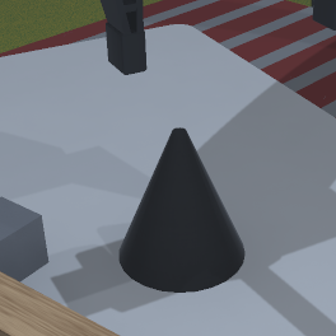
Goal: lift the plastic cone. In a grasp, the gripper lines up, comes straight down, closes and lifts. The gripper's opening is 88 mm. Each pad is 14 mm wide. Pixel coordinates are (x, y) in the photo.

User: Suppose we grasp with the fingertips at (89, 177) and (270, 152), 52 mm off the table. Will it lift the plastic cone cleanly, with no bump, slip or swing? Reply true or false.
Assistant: true
